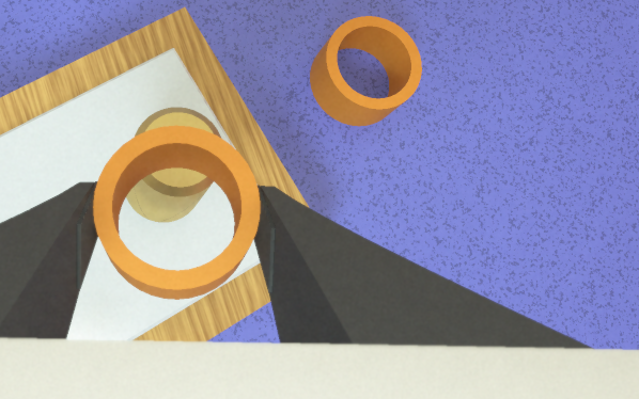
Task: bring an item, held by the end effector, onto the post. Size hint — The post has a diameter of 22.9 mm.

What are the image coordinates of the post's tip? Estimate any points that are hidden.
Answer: (179, 149)
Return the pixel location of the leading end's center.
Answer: (176, 223)
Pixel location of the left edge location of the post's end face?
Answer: (140, 147)
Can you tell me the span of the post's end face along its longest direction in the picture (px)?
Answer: 77
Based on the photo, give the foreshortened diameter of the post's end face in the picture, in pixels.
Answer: 74
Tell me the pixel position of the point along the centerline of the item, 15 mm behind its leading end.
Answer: (176, 210)
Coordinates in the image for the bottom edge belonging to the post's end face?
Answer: (179, 187)
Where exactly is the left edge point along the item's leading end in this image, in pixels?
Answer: (101, 223)
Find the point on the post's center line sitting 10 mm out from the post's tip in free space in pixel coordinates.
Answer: (184, 138)
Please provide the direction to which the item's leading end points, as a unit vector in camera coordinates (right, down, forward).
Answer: [-0.03, 0.30, 0.95]
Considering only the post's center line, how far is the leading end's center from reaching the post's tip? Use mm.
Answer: 8 mm
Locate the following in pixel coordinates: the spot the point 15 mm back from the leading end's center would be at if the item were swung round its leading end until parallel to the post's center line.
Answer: (184, 212)
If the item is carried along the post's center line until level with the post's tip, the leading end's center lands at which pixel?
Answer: (172, 229)
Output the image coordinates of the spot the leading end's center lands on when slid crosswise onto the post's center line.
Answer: (183, 141)
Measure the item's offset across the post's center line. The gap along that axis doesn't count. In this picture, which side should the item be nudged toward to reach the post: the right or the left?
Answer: It should be nudged toward the right.
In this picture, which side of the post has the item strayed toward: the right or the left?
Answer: It has strayed toward the left.
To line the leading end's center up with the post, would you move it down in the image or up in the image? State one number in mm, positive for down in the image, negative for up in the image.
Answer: -20
